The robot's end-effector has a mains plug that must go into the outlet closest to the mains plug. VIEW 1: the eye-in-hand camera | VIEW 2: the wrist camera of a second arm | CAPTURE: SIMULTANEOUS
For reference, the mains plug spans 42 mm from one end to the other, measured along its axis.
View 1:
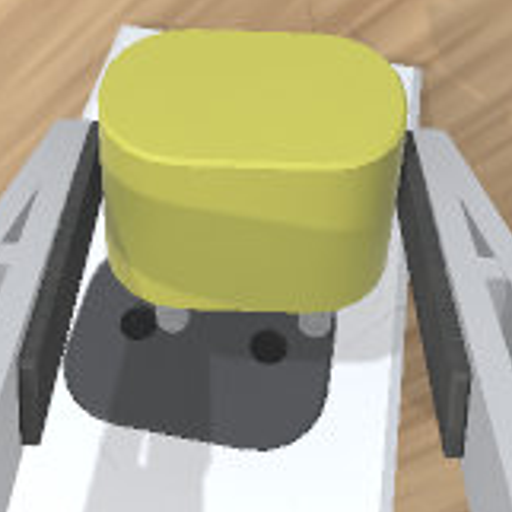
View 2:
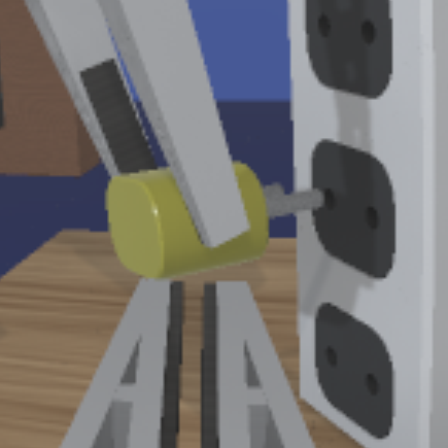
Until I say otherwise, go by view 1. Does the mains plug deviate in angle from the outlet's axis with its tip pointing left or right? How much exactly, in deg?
0°
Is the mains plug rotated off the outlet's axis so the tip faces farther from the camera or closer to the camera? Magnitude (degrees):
closer, 1°
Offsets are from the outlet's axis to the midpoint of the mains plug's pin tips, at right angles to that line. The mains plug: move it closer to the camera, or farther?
Farther
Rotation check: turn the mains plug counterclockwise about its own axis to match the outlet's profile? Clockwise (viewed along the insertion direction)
no
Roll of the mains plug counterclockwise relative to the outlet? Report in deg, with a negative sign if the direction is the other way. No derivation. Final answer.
9
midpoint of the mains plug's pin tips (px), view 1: (243, 322)
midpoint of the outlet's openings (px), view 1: (203, 334)
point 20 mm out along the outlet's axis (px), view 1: (203, 243)
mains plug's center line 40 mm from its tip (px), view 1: (252, 103)
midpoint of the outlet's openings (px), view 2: (349, 208)
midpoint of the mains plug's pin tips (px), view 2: (299, 194)
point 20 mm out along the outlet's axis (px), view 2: (274, 223)
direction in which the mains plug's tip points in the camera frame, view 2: [0.91, -0.11, 0.39]
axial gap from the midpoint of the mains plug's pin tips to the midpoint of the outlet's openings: 9.8 mm
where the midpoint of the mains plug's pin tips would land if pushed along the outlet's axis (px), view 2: (335, 188)
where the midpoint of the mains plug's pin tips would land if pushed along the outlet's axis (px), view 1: (241, 365)
